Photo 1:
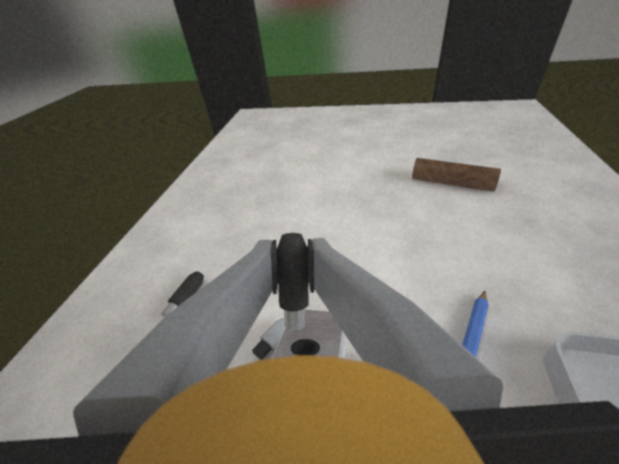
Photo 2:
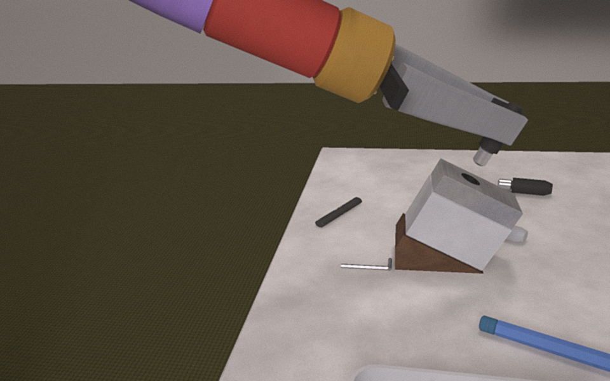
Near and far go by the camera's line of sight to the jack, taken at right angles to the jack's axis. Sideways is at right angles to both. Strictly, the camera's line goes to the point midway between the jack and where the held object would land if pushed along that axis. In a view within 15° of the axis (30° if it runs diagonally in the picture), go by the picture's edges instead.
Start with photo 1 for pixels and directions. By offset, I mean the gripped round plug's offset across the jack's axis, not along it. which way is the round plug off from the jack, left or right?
left
